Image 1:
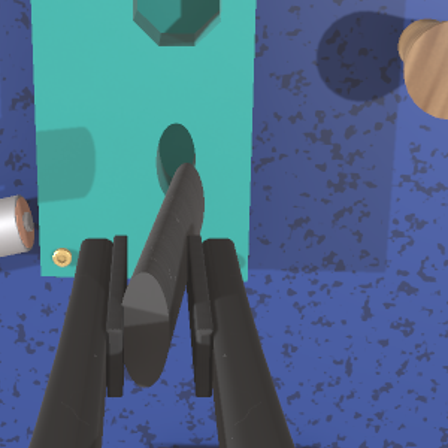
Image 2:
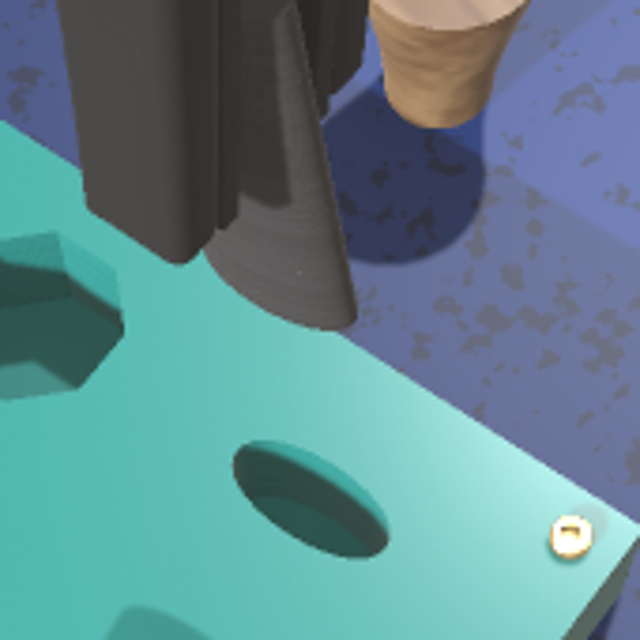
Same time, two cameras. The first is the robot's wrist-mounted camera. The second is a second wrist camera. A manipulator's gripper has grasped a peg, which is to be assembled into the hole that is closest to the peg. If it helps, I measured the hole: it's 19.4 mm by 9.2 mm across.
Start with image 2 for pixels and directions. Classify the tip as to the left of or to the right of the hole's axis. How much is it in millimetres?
left, 2.4 mm
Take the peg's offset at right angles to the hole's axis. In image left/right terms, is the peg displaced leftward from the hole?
Yes
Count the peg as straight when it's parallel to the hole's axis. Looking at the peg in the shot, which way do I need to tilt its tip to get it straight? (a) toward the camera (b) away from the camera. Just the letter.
a
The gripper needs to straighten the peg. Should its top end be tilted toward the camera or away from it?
away
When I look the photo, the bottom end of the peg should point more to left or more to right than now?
left
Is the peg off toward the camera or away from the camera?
away from the camera
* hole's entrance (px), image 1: (175, 162)
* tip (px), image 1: (186, 205)
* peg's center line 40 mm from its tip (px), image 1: (151, 309)
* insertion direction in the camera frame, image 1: [0.05, -0.24, 0.97]
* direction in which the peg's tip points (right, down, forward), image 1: [0.17, -0.19, 0.97]
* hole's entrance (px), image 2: (310, 499)
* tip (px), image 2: (278, 275)
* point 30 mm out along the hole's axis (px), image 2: (307, 355)
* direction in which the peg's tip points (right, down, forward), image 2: [0.16, 0.20, 0.97]
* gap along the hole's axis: 35.0 mm
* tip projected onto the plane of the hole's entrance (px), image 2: (286, 454)
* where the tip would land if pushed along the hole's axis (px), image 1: (187, 142)
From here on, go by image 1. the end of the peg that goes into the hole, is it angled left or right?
right
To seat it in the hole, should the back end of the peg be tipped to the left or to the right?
right
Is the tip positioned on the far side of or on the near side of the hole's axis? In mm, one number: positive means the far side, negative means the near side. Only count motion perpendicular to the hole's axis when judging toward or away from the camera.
-5.2
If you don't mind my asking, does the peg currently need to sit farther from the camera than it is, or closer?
farther
